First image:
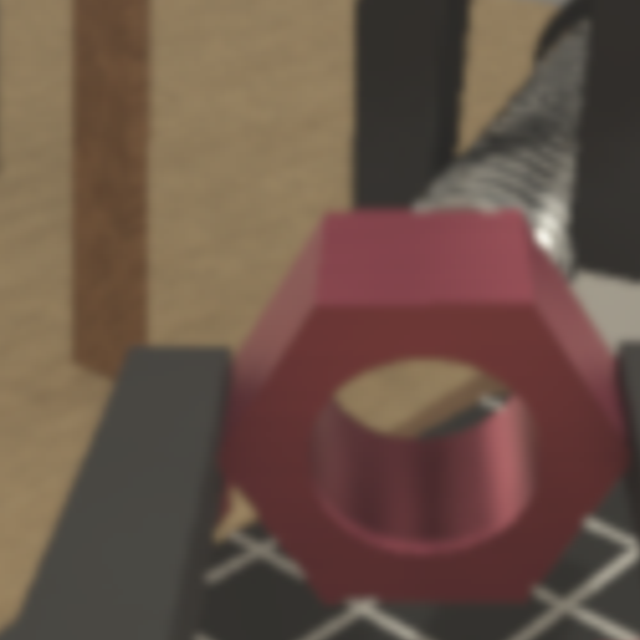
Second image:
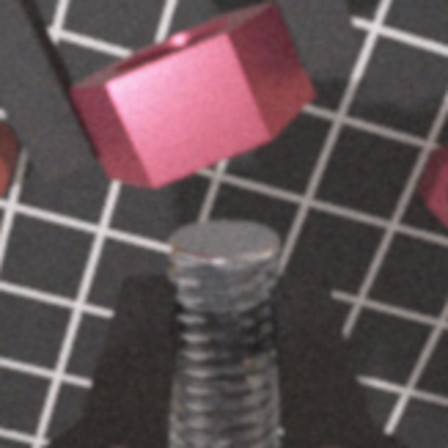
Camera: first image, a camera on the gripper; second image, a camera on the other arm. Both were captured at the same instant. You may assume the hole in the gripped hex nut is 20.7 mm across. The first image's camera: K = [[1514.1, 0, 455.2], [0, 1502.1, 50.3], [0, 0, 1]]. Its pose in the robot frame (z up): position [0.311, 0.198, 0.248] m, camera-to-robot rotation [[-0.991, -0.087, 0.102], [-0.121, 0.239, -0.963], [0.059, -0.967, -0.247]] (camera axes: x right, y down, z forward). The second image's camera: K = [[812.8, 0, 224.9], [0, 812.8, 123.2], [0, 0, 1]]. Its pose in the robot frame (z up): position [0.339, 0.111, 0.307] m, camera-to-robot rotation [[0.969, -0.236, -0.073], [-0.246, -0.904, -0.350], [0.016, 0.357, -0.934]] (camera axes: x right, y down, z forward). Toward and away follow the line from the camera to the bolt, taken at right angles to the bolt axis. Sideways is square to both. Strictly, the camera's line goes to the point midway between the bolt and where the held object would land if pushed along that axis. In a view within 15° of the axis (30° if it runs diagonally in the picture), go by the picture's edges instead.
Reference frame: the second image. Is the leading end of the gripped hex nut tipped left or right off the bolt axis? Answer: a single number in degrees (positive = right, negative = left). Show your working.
Leading end at (212, 139)
10 mm back along its center line: (188, 84)
If it were straight, that would be at (212, 79)
The difference has a component of 23.7 px left
At about 6.12 px/mm, that's 23.7 / 6.12 = 3.9 mm
Its tail end leans asin(3.9 / 10) = 23° that way, so its leading end points right
=> 23
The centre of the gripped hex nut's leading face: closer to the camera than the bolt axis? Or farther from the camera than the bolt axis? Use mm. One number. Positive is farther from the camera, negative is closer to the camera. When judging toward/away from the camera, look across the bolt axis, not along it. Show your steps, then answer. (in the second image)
The second image: leading end at (212, 139), bolt at (224, 237)
The first image: leading end at (424, 351), bolt at (470, 278)
Let g be the gap along the axis, d the offset away from the second image's camera, and s the offset to the right in the second image
s ≈ -2.0 mm
In the second image it looks 16.1 mm out along the axis: 0.94 g + 0.34 d = 16.1
In the first image it looks 0.6 mm across the axis (right is positive): 0.5 d - 0.87 s = 0.6
Solving: g = 18.0 mm, d = -2.3 mm
=> -2.3
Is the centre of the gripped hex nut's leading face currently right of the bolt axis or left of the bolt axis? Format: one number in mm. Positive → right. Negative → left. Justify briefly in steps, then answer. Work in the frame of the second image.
Leading end at (212, 139), bolt at (224, 237)
Gap along the axis ≈ 17.9 mm
Pushed straight on, it lands at (212, 241)
Its miss has a component of 11.9 px left
Scale that way ≈ 5.82 px/mm
Offset = 11.9 / 5.82 = 2.0 mm
=> -2.0
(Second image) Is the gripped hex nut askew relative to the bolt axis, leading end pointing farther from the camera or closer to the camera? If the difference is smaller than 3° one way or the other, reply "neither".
neither
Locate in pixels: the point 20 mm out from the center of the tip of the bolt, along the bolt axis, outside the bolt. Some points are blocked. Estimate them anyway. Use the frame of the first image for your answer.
(396, 378)
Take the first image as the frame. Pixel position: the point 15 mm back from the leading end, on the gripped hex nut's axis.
(424, 445)
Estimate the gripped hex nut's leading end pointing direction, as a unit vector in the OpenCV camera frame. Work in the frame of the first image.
[-0.02, -0.38, 0.93]
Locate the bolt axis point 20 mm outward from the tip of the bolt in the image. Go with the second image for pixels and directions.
(224, 124)
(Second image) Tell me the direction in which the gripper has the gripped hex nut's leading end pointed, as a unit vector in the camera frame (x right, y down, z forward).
[0.39, 0.90, 0.21]
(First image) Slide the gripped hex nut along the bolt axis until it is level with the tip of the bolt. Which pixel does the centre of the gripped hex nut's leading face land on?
(487, 264)
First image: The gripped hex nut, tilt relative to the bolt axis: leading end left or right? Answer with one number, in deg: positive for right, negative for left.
-19
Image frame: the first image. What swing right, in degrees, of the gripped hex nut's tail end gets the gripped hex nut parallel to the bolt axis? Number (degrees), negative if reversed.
-19
